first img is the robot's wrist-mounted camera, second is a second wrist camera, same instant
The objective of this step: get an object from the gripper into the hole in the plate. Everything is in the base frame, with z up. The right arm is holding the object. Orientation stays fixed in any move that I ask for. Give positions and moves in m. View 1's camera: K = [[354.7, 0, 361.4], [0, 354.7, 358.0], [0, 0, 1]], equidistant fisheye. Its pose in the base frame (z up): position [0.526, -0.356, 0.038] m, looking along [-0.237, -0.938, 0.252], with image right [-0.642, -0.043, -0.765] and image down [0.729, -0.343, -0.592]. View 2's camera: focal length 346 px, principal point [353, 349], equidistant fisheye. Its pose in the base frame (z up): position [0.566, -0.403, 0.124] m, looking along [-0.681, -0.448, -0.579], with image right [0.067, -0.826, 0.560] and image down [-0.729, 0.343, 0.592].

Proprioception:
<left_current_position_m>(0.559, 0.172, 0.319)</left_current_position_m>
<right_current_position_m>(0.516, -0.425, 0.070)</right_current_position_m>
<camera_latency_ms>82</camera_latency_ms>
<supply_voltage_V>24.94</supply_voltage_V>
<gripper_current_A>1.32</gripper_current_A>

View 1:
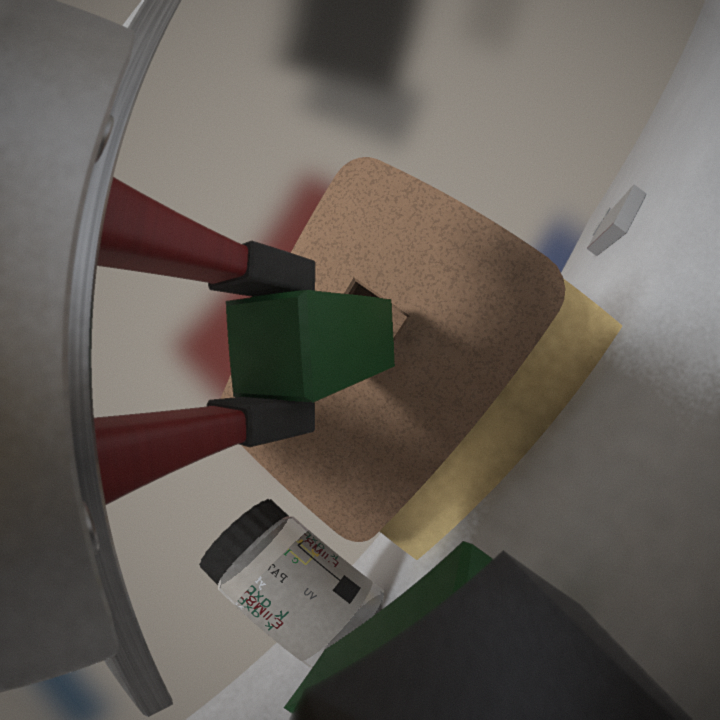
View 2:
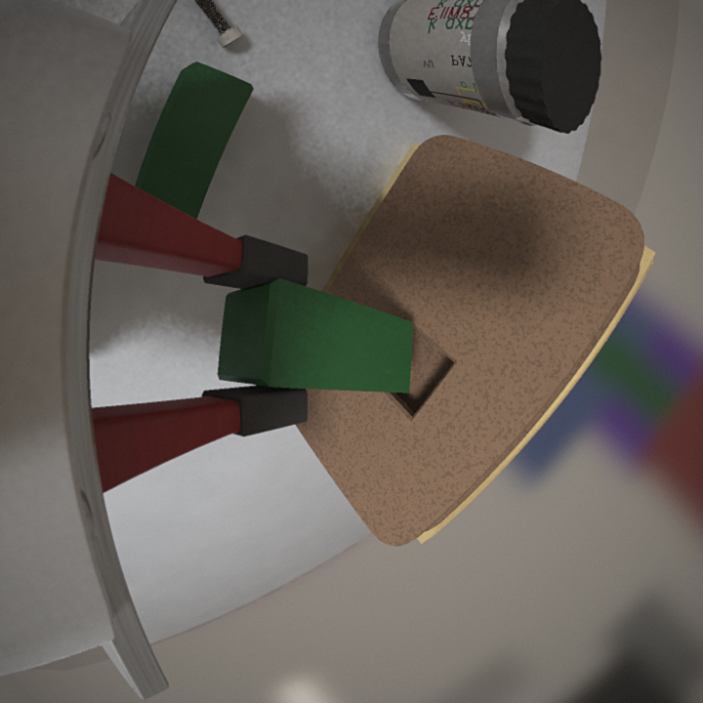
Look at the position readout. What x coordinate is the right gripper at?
0.516 m

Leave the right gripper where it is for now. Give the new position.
(0.516, -0.425, 0.070)

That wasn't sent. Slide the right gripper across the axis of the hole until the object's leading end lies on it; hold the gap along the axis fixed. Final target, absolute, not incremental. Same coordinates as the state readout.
(0.516, -0.425, 0.074)
